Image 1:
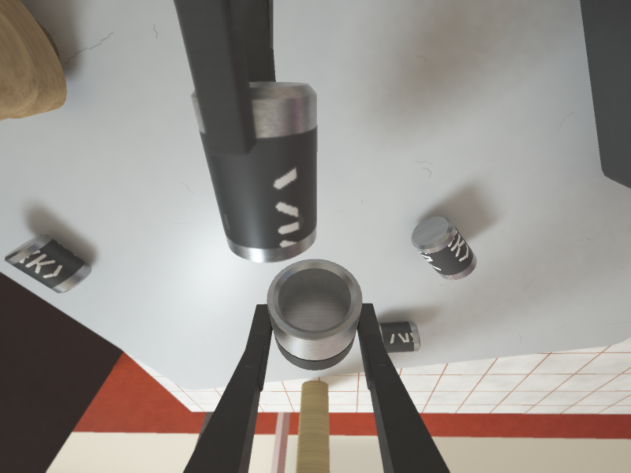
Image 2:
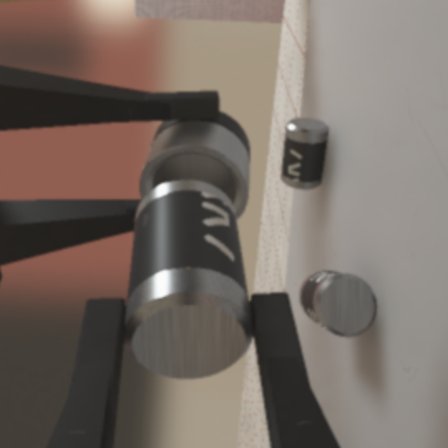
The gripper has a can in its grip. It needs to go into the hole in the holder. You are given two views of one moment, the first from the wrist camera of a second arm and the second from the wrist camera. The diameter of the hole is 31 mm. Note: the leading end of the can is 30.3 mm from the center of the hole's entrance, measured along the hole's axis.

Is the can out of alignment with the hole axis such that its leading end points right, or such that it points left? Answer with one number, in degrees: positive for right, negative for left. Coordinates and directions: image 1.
-1

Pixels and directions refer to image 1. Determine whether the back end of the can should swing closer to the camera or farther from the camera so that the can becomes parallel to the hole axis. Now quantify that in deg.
8 degrees closer

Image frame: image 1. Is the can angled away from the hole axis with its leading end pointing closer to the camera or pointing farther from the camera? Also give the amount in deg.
8 degrees closer

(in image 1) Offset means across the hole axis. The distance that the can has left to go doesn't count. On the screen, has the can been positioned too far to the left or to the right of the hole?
It has been positioned too far to the left.

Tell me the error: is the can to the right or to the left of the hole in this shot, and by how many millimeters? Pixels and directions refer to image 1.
To the left, 14 millimeters

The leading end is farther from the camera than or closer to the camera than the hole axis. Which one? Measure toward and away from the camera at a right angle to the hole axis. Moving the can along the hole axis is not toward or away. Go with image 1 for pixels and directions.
farther

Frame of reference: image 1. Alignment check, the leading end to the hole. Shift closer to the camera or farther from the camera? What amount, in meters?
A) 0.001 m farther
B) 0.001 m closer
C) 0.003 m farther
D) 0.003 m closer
D
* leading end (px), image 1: (273, 238)
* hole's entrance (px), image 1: (314, 293)
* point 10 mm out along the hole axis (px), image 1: (314, 278)
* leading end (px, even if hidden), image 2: (185, 216)
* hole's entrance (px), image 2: (193, 193)
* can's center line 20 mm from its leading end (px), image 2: (187, 264)
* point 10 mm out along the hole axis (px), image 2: (190, 210)
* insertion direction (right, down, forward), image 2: [0.10, -0.53, 0.84]
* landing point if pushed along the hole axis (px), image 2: (196, 161)
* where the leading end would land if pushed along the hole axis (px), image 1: (281, 291)
